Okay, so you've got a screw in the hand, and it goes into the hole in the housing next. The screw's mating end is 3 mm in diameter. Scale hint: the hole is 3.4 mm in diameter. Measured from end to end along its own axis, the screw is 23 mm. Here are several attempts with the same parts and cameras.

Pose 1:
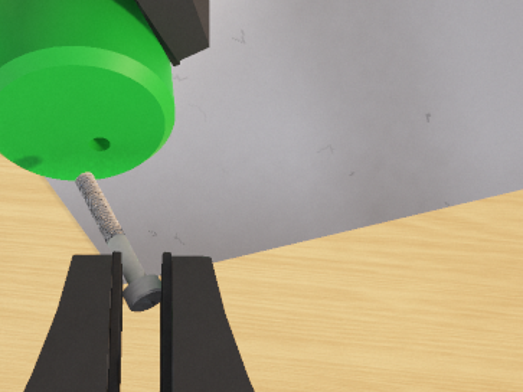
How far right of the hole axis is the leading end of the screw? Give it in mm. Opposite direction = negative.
-3
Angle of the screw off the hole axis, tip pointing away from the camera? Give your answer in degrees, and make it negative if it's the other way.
2.1
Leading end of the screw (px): (84, 178)

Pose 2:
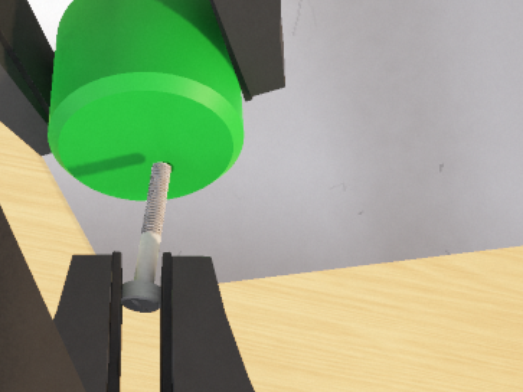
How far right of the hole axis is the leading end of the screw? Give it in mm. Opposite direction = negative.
0
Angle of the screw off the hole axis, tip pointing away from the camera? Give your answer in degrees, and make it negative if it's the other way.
-2.4
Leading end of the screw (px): (161, 167)

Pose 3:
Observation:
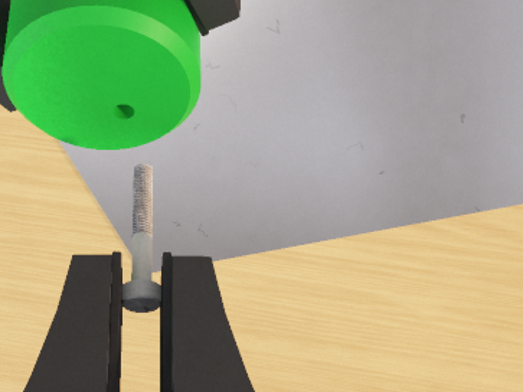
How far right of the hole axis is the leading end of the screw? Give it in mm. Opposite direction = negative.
3
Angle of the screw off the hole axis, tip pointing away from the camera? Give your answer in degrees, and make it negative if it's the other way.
0.0
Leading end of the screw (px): (143, 168)

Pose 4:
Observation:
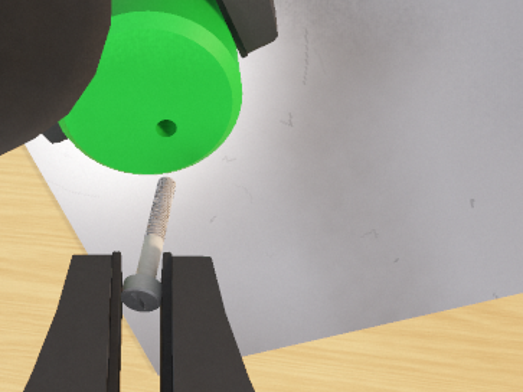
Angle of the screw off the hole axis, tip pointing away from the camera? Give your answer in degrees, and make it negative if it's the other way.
-3.1
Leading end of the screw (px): (166, 182)

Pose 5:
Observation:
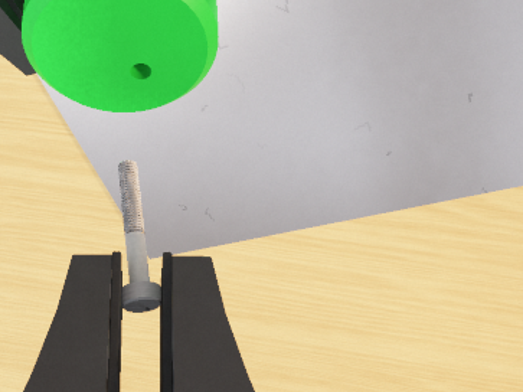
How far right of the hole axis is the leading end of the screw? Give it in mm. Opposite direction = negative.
-2
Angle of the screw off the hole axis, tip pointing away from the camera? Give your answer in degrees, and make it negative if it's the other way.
-3.4
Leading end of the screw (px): (127, 165)

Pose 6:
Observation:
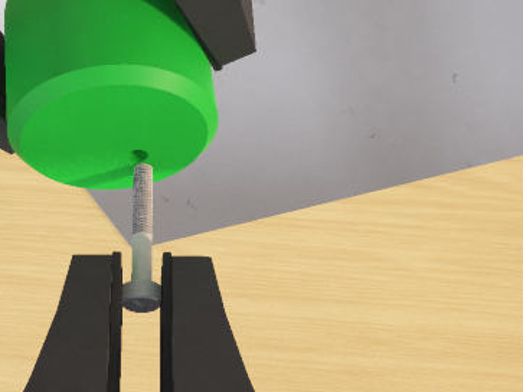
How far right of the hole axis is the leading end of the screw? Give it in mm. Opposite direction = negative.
1
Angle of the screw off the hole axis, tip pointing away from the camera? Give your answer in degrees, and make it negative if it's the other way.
6.1
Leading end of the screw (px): (143, 168)
